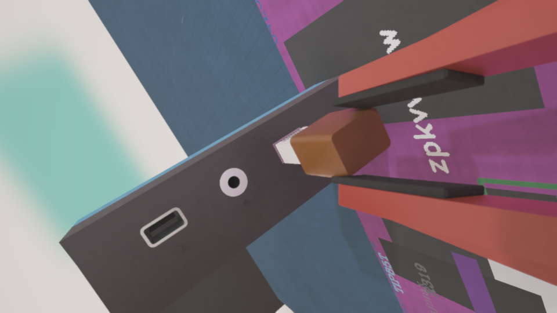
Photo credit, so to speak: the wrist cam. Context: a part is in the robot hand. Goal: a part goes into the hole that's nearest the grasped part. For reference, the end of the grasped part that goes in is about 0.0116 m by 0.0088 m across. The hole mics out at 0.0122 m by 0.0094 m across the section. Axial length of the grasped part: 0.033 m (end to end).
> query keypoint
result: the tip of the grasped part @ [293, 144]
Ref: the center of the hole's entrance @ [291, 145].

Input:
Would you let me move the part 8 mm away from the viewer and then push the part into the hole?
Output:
Yes. It's already straight, so go ahead.
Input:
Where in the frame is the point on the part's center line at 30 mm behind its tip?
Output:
[354, 141]
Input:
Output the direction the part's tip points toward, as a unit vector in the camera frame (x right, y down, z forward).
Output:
[-0.43, 0.00, 0.90]
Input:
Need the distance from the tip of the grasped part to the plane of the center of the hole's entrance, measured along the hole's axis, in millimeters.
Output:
16 mm
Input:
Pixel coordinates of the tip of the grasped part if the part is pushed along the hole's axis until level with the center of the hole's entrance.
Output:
[272, 146]
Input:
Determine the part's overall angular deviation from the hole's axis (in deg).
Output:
0.3 degrees
